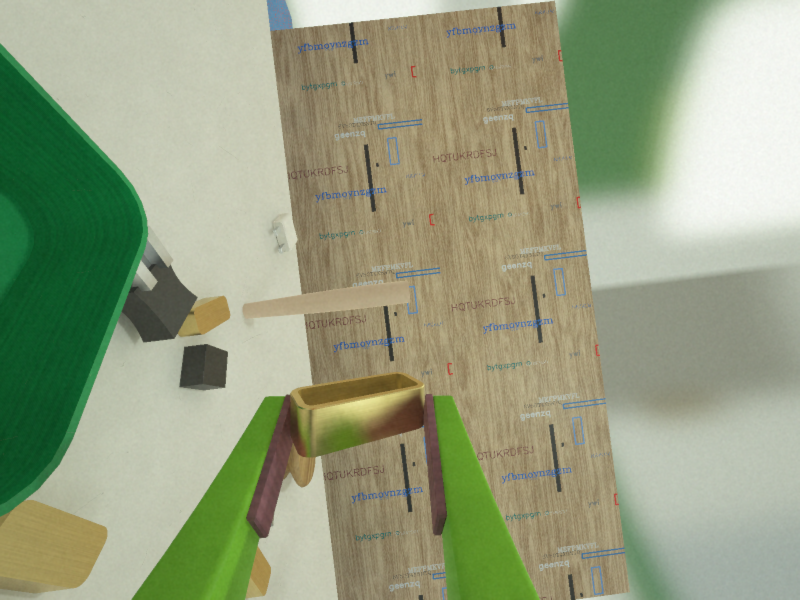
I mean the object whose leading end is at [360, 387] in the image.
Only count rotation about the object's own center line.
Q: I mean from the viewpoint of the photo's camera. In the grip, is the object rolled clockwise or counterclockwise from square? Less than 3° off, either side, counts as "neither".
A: counterclockwise
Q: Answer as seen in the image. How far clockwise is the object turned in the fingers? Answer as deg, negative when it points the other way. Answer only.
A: -28
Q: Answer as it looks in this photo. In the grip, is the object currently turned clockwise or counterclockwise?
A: counterclockwise
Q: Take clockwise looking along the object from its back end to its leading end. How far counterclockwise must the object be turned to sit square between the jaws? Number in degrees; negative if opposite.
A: 28
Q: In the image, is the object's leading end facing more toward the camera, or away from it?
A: toward
